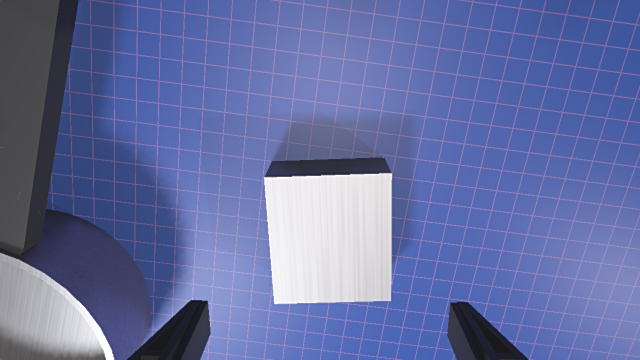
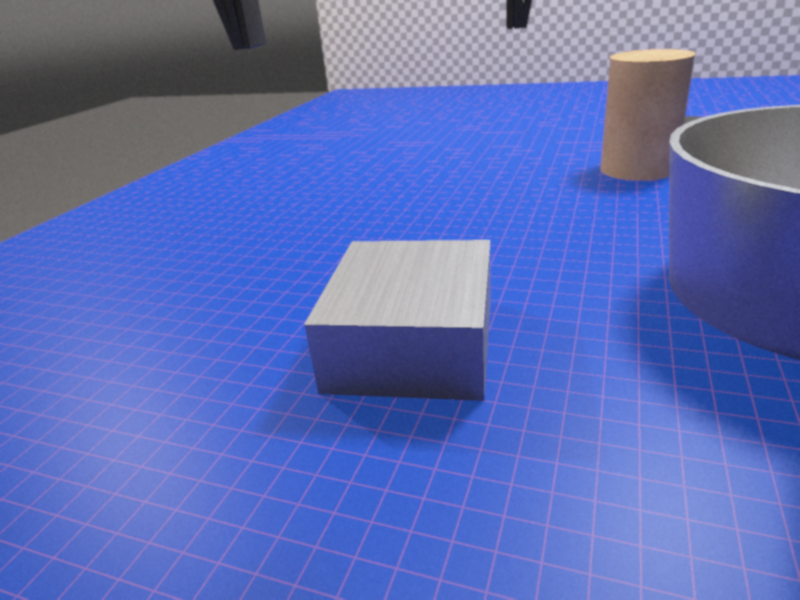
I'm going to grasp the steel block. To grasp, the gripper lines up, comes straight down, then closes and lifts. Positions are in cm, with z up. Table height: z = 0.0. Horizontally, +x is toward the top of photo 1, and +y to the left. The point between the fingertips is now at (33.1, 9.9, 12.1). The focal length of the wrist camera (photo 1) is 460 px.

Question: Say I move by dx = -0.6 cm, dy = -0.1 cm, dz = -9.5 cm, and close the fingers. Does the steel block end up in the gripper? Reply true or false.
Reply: true

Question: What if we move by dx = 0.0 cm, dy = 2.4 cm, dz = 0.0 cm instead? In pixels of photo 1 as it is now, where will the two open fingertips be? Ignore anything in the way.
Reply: (136, 315) and (373, 317)

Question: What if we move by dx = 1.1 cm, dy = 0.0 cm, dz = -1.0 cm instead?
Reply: (215, 270) and (443, 271)

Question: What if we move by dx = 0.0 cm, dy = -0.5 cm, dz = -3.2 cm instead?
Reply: (241, 268) and (439, 270)

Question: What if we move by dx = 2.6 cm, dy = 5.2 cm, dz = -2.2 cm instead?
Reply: (74, 215) and (291, 216)

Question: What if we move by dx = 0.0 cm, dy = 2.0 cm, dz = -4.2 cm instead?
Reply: (187, 257) and (374, 258)
